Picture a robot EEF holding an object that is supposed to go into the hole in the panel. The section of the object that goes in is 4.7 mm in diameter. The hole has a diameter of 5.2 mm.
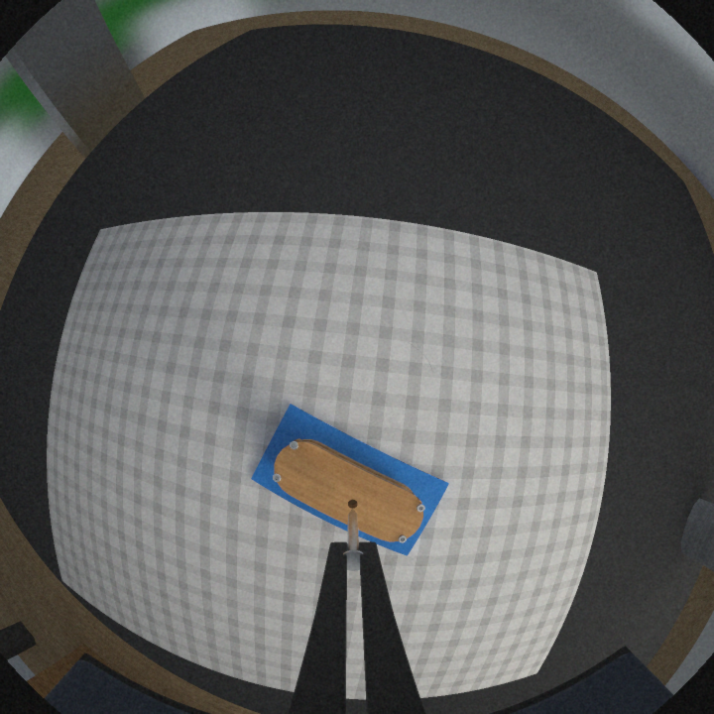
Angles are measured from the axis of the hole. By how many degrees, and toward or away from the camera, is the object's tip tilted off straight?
12 degrees, toward the camera.
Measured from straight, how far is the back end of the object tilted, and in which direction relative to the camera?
12°, away from the camera
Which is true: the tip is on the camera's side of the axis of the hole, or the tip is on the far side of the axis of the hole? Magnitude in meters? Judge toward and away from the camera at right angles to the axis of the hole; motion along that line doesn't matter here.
0.000 m
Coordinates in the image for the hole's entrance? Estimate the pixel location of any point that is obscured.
x=352, y=503
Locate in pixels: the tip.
x=352, y=508
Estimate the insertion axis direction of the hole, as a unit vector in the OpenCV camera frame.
[-0.01, 0.21, 0.98]
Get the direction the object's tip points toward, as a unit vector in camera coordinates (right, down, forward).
[-0.02, 0.01, 1.00]
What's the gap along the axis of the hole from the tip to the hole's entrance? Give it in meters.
0.009 m
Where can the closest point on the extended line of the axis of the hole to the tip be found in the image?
x=352, y=509
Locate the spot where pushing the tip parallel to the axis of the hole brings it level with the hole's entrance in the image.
x=352, y=503
